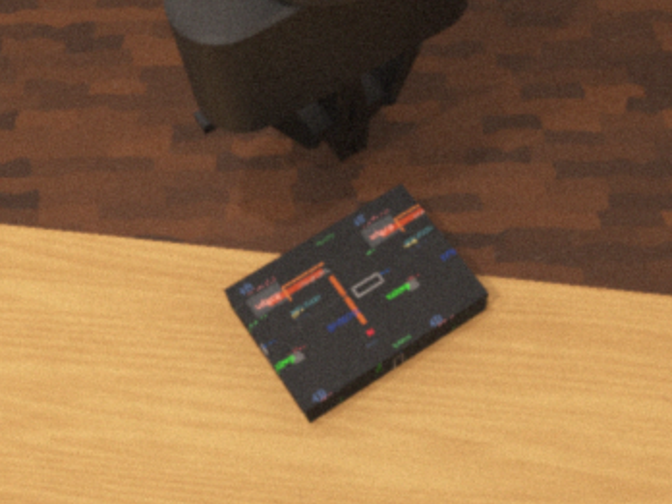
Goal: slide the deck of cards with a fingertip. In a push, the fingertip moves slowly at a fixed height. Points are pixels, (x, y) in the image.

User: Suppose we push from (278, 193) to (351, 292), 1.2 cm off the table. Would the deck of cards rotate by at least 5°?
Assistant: No.
